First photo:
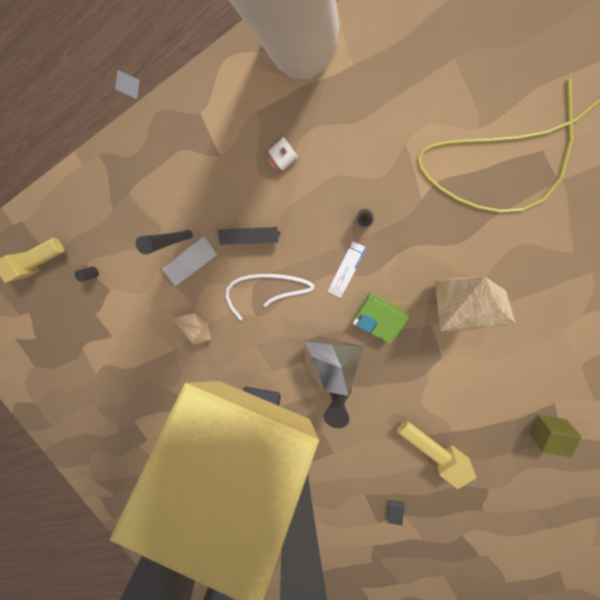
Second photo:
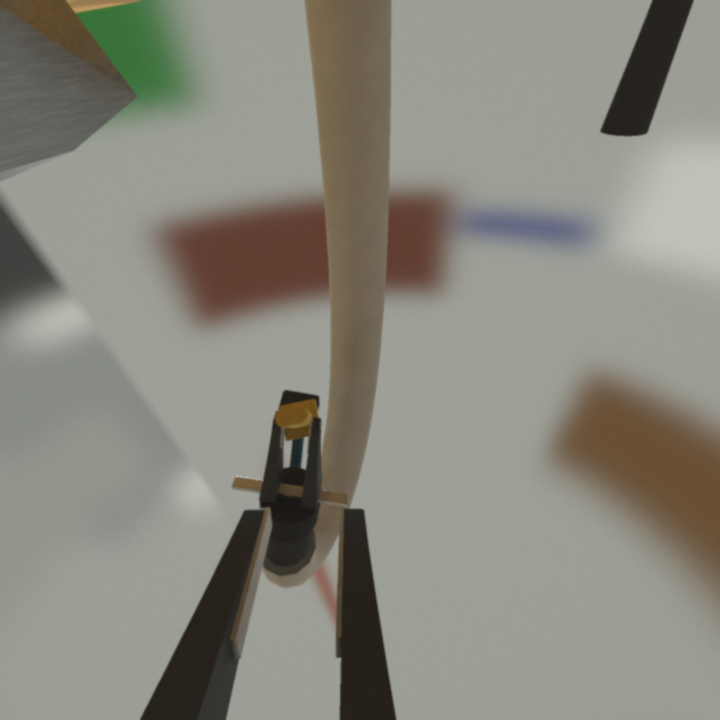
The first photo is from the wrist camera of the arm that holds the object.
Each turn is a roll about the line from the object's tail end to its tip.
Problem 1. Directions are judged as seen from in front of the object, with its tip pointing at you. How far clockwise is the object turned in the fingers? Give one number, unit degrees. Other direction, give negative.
-21.7
